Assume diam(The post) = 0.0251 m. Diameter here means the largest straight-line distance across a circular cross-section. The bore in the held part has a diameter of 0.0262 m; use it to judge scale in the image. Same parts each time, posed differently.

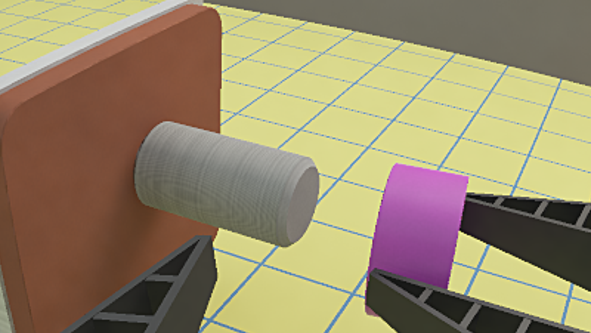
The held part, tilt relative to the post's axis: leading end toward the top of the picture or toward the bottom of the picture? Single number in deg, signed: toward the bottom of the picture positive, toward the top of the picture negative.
5.1
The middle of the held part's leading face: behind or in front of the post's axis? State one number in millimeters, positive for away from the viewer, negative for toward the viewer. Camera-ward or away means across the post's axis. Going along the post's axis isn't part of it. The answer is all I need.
-1.3
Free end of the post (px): [303, 204]
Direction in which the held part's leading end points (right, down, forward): [-0.97, -0.19, 0.15]

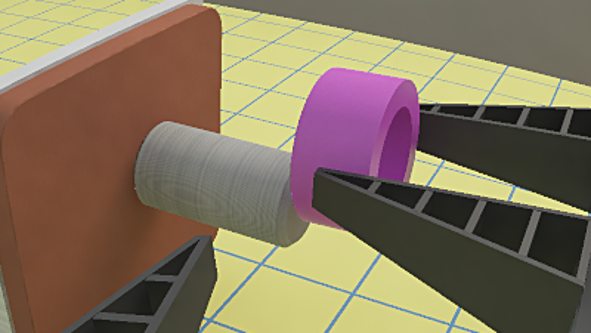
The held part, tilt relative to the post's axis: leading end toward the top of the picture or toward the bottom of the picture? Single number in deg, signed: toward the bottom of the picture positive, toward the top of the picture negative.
2.6
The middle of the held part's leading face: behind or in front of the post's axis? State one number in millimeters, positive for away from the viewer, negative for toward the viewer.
-10.3
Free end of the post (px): [303, 204]
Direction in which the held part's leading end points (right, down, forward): [-0.93, -0.22, 0.29]

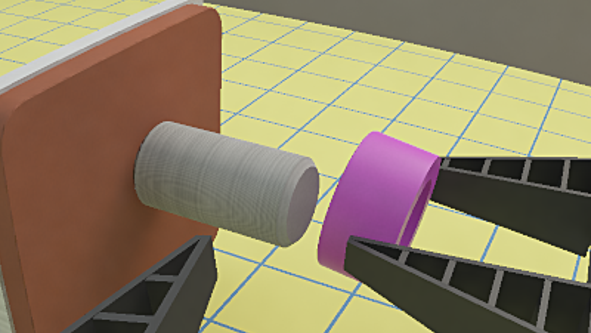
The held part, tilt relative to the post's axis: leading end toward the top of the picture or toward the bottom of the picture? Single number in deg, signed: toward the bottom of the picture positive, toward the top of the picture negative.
-6.9
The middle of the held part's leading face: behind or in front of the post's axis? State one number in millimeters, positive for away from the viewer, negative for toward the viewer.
7.8
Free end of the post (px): [303, 204]
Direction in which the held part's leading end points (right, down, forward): [-0.91, -0.38, 0.18]

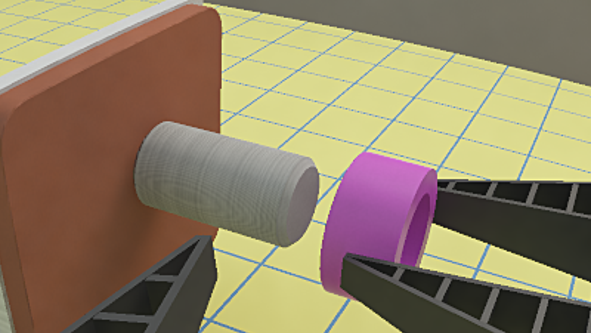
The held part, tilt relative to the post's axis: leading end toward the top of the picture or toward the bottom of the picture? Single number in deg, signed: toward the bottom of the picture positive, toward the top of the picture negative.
0.0
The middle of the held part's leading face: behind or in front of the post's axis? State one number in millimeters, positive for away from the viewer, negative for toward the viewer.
7.3
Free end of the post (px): [303, 204]
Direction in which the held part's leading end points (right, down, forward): [-0.93, -0.27, 0.26]

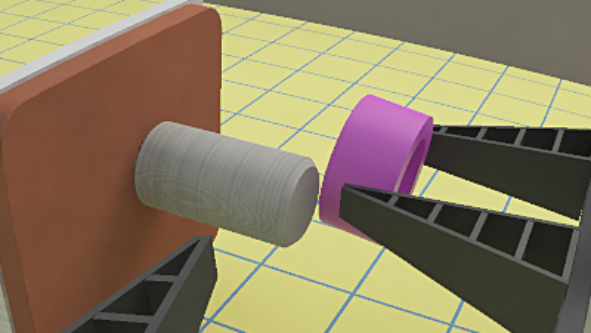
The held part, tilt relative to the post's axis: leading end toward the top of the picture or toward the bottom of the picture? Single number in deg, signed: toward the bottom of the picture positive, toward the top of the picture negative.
-5.9
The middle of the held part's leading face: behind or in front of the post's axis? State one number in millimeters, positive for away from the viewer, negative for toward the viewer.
18.3
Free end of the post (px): [303, 204]
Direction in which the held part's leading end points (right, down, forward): [-0.91, -0.37, 0.18]

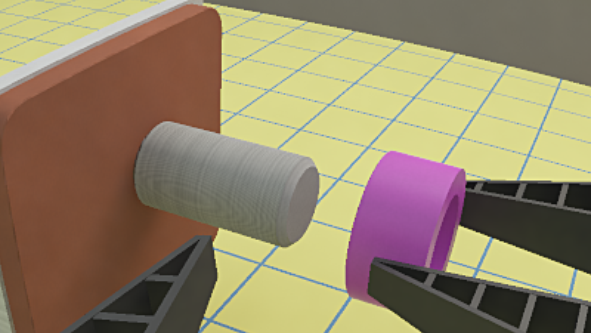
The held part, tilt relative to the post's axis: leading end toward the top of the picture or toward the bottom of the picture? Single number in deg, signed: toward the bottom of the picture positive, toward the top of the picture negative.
0.0
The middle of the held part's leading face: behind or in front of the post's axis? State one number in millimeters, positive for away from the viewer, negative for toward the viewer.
0.0
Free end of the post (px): [303, 204]
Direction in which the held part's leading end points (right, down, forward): [-0.93, -0.27, 0.26]

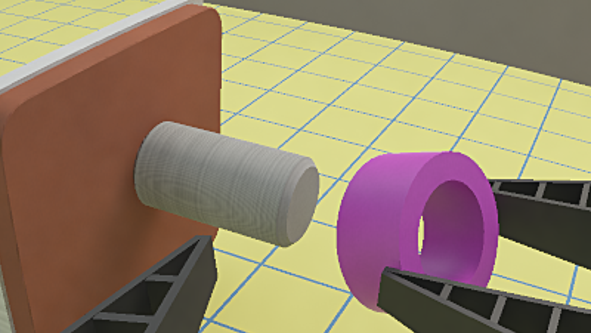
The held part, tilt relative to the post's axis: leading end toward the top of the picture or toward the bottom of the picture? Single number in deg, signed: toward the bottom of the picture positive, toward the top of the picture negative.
9.8
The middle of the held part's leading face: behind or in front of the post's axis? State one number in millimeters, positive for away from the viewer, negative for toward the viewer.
-7.0
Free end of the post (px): [303, 204]
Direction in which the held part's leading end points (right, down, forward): [-0.73, -0.04, 0.69]

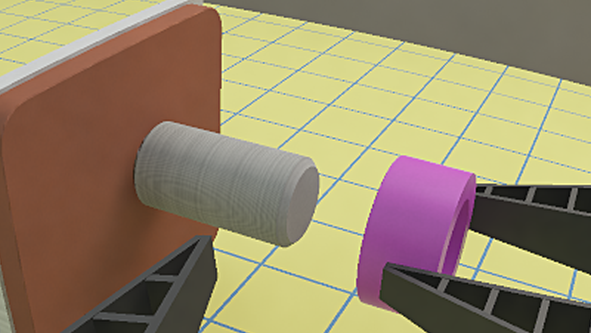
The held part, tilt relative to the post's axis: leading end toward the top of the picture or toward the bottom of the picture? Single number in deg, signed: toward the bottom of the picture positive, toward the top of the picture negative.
0.1
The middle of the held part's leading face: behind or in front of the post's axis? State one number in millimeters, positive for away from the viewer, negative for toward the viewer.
0.3
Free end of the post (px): [303, 204]
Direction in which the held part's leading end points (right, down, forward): [-0.93, -0.27, 0.26]
